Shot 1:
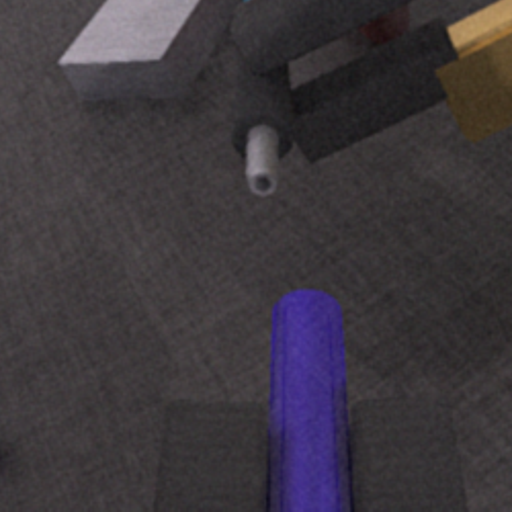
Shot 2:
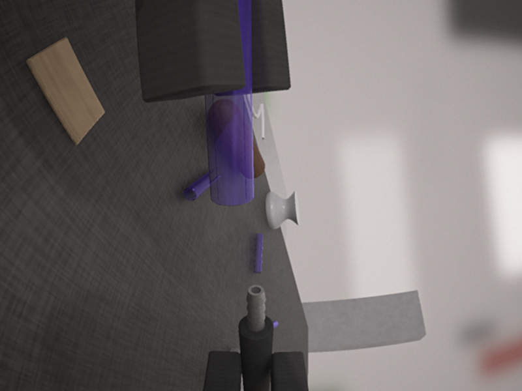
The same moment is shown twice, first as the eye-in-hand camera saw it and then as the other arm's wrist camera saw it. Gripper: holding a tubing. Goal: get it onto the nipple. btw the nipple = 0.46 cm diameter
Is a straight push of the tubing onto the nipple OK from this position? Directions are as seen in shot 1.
No. Swing the tubing's tail end 2.2° right and 2.5° towards the camera, pivoting on its leading end. Shift the tubing 5 mm left and 2 mm towards the camera. Then push it straight on.

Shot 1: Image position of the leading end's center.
[306, 312]

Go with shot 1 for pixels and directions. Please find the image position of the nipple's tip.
[262, 184]

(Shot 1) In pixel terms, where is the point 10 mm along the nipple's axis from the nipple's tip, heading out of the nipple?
[263, 225]

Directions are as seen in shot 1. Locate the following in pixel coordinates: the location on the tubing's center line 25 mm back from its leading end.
[309, 492]

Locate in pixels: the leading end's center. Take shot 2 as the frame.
[232, 198]

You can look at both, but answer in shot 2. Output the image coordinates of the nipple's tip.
[256, 290]

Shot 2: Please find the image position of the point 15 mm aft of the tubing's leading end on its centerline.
[228, 111]

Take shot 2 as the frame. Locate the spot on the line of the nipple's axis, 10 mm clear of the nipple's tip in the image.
[256, 255]

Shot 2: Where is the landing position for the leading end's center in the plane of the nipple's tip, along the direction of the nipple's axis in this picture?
[237, 299]

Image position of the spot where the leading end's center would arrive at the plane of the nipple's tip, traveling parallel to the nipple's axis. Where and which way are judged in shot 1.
[298, 197]

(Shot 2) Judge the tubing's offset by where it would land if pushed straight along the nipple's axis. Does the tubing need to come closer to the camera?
No.

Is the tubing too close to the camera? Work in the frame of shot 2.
Yes.
